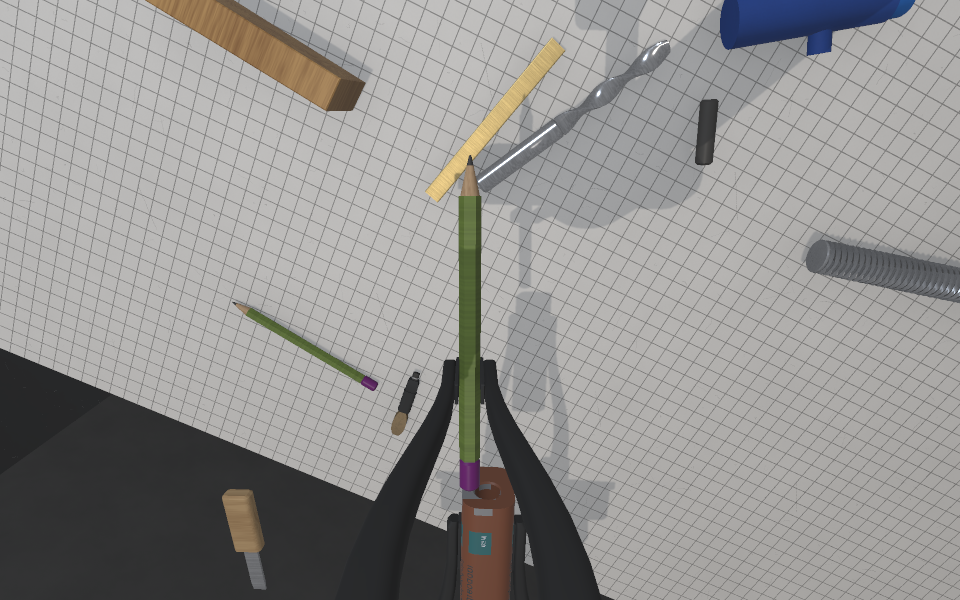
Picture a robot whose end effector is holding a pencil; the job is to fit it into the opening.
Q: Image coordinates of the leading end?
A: (469, 487)

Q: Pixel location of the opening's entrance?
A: (487, 490)

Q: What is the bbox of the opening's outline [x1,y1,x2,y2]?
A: [474, 482, 500, 498]

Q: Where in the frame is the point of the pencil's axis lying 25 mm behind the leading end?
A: (469, 420)

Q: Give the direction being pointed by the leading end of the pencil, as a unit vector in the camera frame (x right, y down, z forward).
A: [0.00, 0.98, 0.21]

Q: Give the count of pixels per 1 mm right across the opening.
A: 2.8

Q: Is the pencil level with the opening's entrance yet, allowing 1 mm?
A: no

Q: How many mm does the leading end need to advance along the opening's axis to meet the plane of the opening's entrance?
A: 3.5 mm

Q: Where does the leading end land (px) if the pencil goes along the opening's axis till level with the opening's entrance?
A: (469, 496)

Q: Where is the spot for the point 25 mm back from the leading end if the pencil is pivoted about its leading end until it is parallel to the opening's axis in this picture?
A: (471, 422)

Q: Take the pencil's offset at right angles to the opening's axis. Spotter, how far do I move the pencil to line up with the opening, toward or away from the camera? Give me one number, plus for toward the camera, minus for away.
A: -3.5 mm

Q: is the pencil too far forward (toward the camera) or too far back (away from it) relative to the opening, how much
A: too far forward, 3.5 mm

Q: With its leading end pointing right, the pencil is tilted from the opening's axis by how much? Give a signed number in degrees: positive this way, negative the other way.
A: +1

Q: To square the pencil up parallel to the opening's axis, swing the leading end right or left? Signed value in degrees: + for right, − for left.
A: -1

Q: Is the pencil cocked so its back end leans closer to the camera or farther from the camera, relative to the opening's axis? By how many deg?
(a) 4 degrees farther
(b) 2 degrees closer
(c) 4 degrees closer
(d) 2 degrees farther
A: a

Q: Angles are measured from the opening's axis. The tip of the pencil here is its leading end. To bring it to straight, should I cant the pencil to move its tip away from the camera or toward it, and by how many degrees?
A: Tip away from the camera, 4°
